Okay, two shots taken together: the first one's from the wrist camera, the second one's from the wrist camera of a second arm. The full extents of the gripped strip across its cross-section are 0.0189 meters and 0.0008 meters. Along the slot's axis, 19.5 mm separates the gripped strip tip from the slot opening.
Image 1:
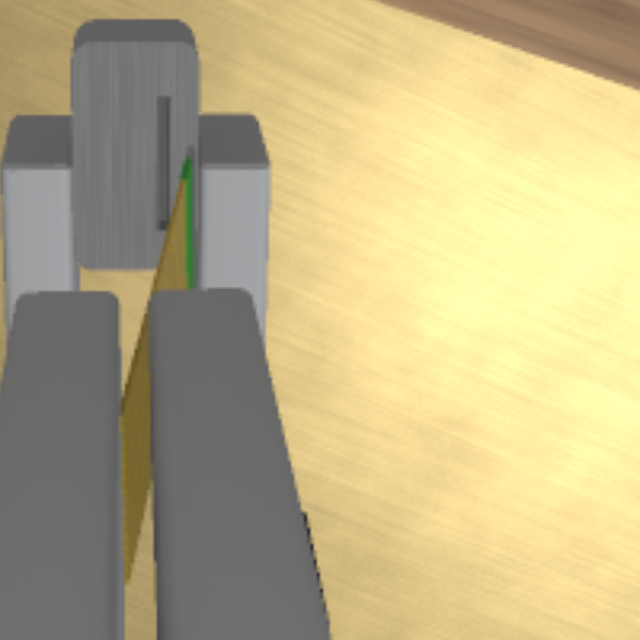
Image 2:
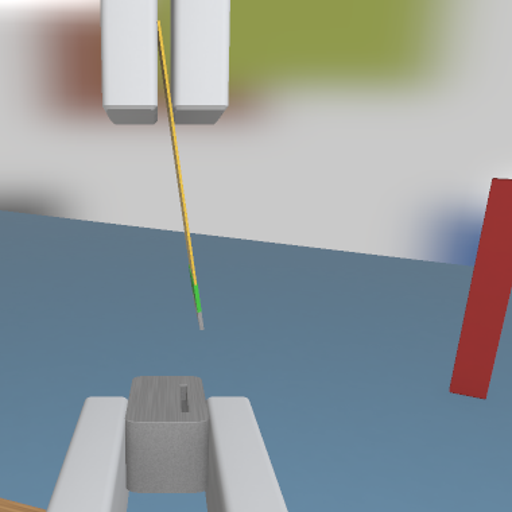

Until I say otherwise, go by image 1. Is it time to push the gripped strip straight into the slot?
Not yet. Tilt the gripped strip's tail end 10° right and 7° toward the camera, pivoting on its leading end. Move the gripped strip 3 mm left and 1 mm toward the camera. Then guide it straight in.

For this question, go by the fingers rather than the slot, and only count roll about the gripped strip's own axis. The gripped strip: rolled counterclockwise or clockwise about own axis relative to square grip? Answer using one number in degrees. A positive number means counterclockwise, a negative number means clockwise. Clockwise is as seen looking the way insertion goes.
1
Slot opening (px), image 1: (163, 165)
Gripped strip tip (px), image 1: (192, 213)
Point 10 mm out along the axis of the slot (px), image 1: (165, 186)
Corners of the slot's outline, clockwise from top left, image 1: (158, 98), (169, 98), (168, 230), (157, 230)
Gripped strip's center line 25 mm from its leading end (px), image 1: (169, 310)
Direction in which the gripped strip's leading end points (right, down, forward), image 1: [0.16, -0.41, 0.90]
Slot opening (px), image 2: (184, 397)
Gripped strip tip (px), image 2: (198, 316)
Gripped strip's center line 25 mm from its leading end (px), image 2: (183, 206)
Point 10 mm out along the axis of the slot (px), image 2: (184, 356)
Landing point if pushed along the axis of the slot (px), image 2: (197, 398)
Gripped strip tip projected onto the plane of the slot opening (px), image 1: (186, 168)
